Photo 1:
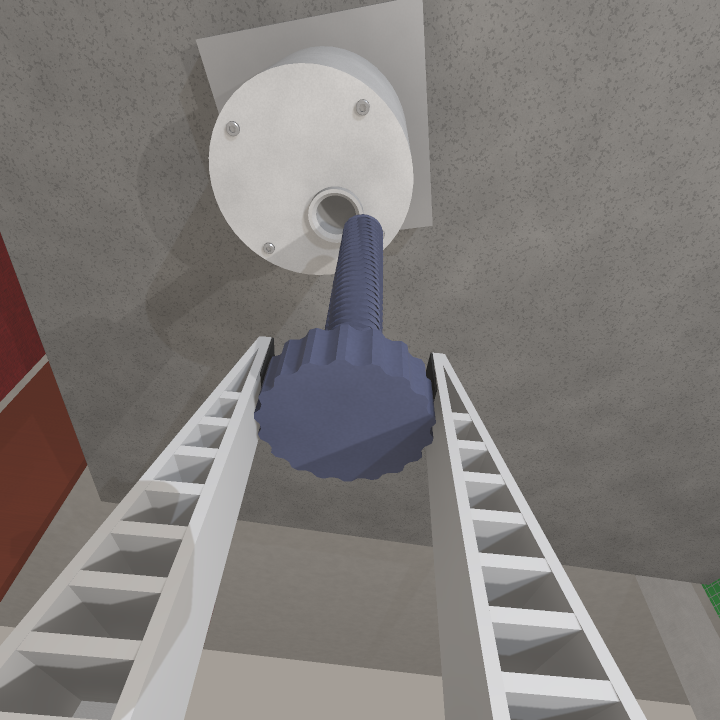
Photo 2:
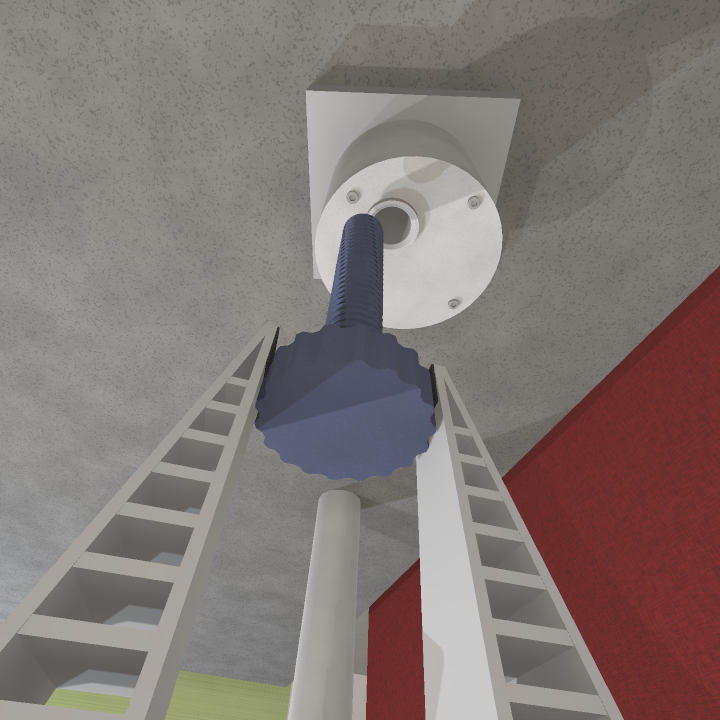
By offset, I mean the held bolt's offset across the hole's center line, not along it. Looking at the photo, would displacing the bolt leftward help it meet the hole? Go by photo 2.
No
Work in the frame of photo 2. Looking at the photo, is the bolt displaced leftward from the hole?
Yes
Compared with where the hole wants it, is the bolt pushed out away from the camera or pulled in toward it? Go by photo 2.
Pulled in
